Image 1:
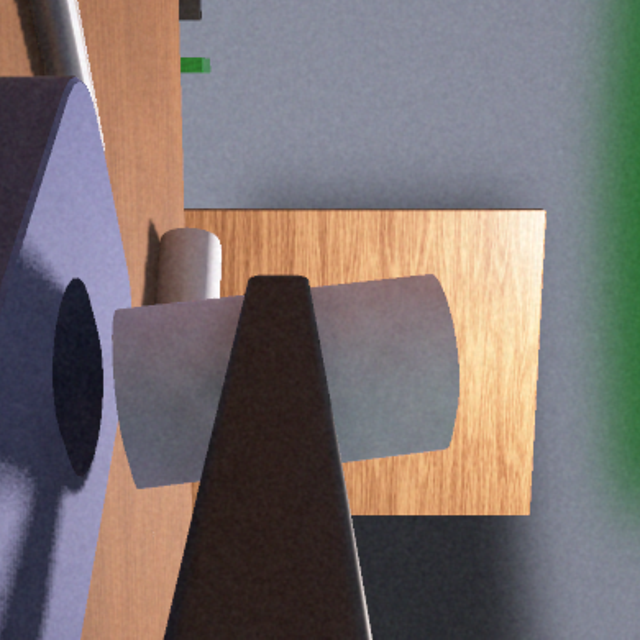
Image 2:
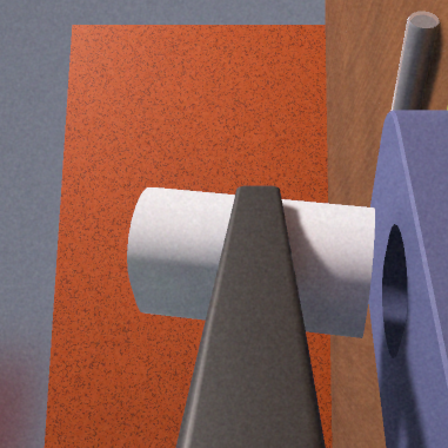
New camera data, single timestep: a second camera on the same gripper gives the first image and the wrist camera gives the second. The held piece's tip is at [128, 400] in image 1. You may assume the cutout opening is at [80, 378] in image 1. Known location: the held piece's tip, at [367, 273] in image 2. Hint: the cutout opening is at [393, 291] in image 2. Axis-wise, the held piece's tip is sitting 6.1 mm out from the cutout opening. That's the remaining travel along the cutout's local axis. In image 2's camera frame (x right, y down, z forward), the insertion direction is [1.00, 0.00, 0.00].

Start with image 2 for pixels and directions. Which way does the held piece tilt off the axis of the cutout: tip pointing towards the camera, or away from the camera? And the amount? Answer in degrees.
5 degrees towards

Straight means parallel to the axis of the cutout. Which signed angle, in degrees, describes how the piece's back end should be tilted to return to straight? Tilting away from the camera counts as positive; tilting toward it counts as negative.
-5°

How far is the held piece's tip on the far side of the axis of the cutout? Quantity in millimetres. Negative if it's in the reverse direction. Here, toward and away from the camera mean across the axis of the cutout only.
-5

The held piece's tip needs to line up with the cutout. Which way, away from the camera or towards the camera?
Away

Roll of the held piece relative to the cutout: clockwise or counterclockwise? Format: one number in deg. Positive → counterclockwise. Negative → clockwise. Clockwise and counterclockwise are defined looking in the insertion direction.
0

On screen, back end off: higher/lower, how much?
Higher, 6°

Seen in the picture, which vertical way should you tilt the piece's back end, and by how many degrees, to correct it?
Down, 6°
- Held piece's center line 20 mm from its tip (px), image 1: [260, 384]
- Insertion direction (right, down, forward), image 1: [-1.00, 0.00, 0.00]
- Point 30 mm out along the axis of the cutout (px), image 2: [254, 291]
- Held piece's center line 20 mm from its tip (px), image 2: [273, 263]
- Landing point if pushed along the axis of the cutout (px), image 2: [396, 273]
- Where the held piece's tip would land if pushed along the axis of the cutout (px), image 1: [88, 400]

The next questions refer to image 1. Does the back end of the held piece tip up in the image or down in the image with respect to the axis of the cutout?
Up

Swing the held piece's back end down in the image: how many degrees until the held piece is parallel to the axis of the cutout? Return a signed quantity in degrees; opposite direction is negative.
7

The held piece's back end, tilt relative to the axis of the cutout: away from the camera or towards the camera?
Away
